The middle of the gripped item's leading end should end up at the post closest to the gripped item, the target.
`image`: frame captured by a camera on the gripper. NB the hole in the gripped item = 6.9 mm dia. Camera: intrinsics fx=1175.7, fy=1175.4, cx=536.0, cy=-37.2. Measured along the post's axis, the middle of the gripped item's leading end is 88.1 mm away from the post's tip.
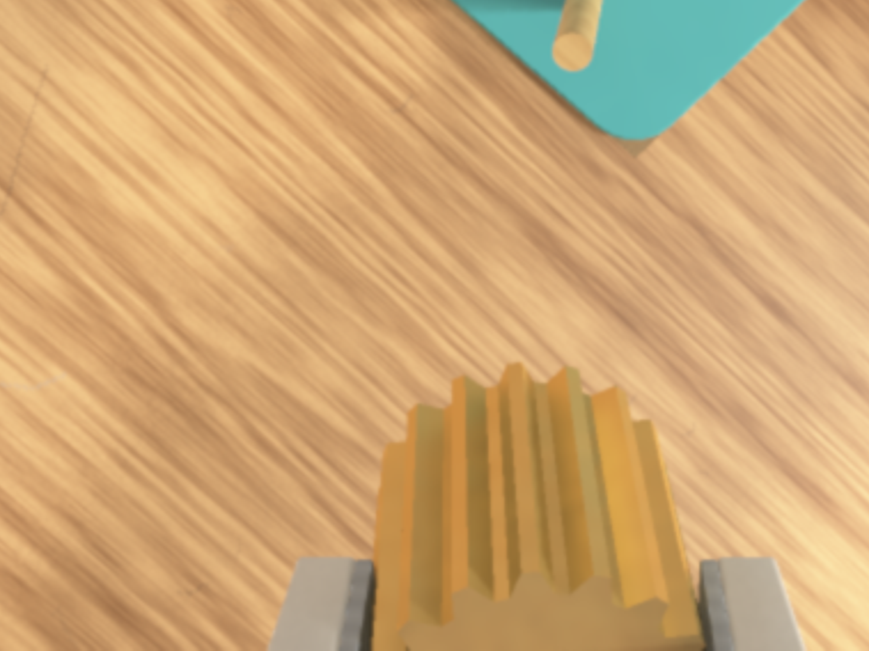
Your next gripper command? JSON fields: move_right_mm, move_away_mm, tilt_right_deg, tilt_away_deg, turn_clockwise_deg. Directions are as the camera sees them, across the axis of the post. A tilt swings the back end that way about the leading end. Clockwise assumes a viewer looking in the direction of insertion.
{"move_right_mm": -3.7, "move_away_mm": -2.8, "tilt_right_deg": -11, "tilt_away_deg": -1, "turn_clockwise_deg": 0}
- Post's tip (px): (572, 52)
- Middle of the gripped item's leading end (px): (522, 480)
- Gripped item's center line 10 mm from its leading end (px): (530, 581)
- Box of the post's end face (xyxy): [552, 33, 592, 70]
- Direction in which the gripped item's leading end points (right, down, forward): [-0.07, -0.35, 0.94]
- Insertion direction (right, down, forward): [0.11, -0.29, 0.95]
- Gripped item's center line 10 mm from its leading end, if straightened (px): (506, 575)
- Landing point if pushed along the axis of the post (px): (592, 73)
